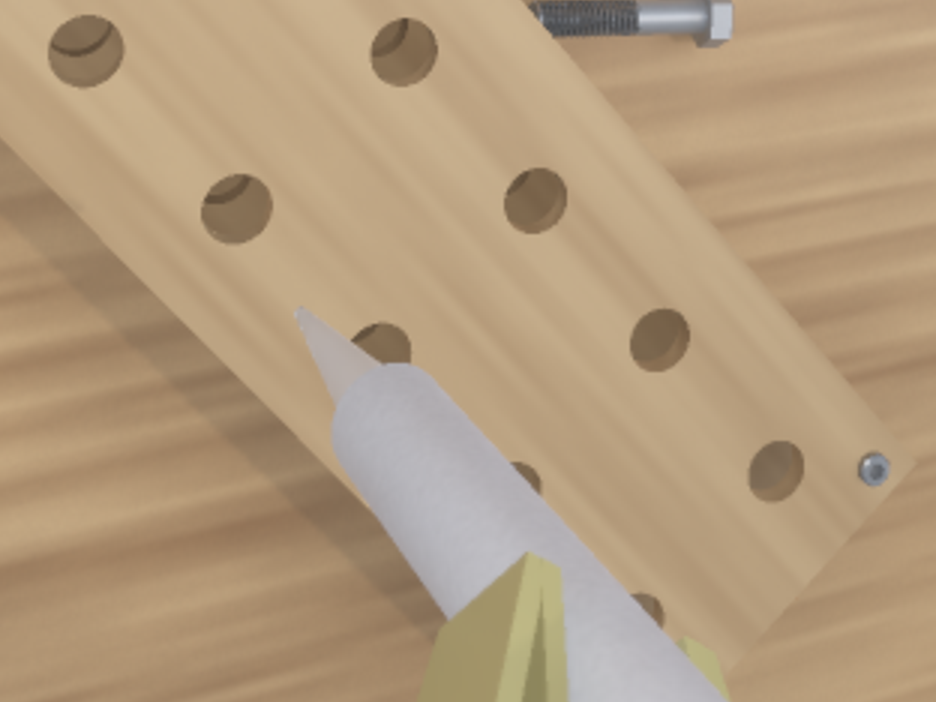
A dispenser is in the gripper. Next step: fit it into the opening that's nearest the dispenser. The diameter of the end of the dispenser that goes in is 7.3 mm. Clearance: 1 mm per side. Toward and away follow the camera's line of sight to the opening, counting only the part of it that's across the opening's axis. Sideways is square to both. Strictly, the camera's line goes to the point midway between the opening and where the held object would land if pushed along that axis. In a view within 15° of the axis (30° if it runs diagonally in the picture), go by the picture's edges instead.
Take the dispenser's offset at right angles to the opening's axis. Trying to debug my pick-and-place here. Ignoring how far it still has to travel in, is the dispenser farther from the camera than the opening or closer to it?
Closer
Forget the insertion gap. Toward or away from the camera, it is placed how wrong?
Too much toward the camera
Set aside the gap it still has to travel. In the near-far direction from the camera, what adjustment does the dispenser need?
Move it farther from the camera.
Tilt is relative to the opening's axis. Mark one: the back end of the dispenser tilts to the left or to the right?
right
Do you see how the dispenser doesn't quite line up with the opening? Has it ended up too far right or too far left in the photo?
It's ended up too far right.
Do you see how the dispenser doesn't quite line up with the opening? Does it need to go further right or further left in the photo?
It needs to go further left.
